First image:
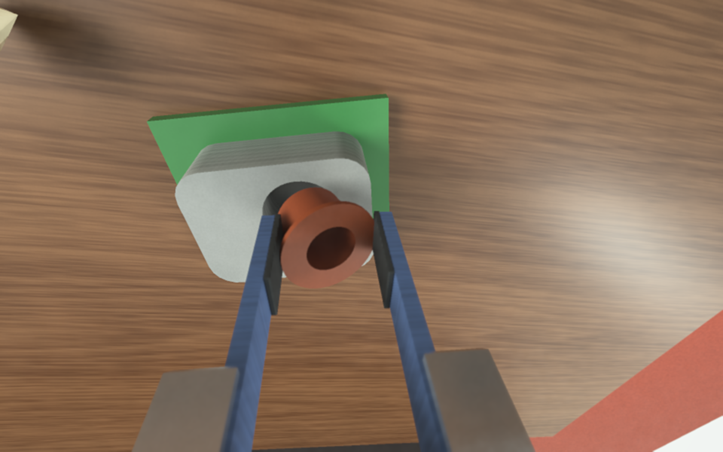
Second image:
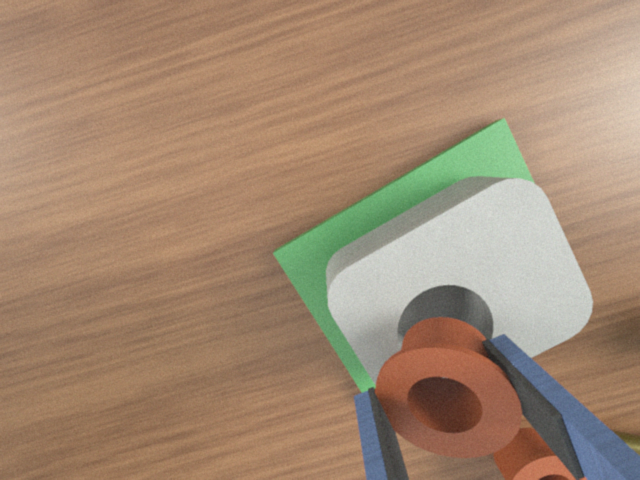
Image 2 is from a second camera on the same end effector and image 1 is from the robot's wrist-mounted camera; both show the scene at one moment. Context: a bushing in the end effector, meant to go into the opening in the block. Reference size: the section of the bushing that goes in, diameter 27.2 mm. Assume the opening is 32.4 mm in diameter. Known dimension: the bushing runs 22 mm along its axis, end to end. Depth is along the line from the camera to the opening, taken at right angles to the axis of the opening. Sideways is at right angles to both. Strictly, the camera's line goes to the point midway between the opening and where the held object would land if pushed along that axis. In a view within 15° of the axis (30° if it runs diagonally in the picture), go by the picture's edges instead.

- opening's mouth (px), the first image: [301, 214]
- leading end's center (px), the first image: [310, 217]
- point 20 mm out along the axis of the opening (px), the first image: [299, 245]
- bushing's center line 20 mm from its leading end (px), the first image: [330, 246]
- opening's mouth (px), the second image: [445, 330]
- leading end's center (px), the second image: [445, 353]
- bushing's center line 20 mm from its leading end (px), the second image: [443, 401]
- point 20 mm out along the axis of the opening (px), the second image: [470, 363]
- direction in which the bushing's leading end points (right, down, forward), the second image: [0.33, -0.36, 0.87]
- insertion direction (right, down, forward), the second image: [0.00, -0.20, 0.98]
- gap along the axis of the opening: 6.9 mm
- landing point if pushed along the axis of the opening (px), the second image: [438, 343]
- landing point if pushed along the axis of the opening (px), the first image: [310, 208]
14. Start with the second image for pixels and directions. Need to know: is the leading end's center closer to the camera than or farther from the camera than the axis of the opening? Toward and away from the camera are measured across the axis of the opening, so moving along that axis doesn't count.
farther
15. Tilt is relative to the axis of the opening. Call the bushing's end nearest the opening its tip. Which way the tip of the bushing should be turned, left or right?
It should be turned to the left.
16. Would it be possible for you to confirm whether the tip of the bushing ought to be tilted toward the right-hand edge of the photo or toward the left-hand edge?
It ought to be tilted toward the left-hand edge.
